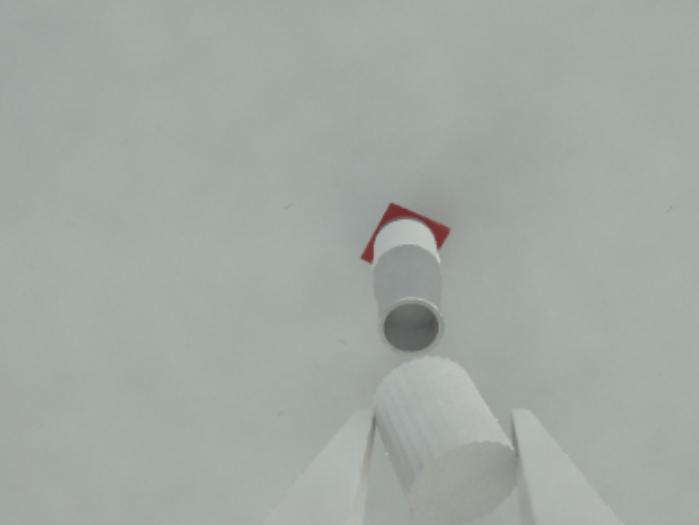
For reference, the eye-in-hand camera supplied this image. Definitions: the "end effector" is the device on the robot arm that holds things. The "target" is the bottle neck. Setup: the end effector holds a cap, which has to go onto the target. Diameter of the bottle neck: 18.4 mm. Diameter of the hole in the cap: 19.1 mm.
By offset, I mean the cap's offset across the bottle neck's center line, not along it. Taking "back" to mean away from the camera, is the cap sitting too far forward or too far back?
too far back
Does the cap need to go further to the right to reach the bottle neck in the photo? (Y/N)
N
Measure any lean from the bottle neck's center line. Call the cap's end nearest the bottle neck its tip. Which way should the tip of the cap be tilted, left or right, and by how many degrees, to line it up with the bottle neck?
Right, 14 degrees
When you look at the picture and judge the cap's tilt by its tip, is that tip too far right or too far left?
The tip is too far left.
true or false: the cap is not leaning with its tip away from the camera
true
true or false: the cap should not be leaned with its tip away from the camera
false
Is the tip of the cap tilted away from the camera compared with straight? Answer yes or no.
no
